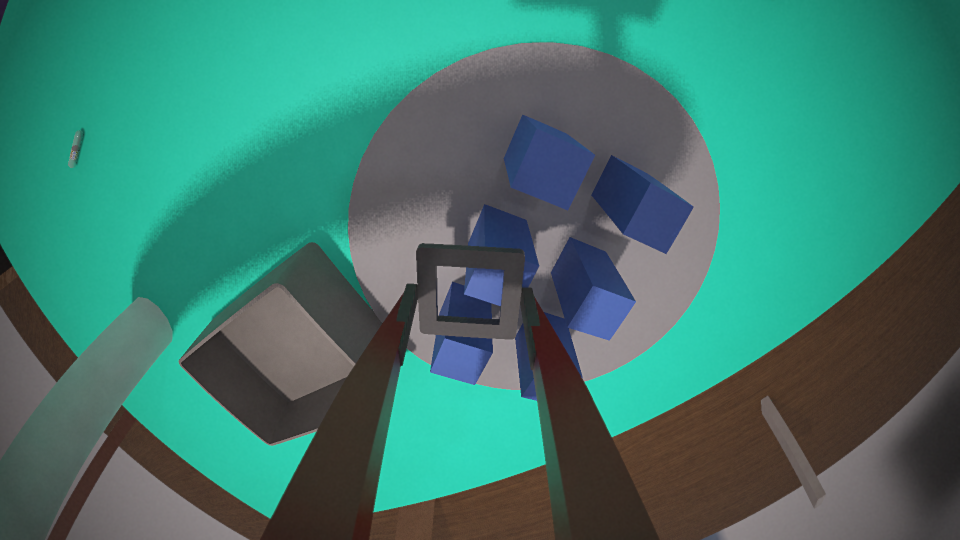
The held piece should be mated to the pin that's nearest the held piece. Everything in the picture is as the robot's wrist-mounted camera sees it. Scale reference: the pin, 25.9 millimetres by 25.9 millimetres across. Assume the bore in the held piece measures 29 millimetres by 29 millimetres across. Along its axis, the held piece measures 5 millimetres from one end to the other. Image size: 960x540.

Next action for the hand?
Swing the held piece's back end 2° to the right, pivoting on its leading end. Twist it 19° clockwise, as seen from its back end. Move the held piece 14.2 mm to the right and 4.2 mm nearer to the camera. Then push it straight on.
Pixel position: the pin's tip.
(501, 280)
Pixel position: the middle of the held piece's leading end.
(469, 291)
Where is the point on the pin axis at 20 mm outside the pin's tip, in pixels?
(503, 305)
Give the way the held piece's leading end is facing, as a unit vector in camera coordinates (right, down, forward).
[0.05, -0.48, 0.87]
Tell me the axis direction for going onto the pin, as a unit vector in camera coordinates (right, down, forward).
[0.01, -0.49, 0.87]
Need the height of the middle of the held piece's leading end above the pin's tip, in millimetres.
2.2 mm
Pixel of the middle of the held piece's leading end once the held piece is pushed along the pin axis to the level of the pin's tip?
(469, 288)
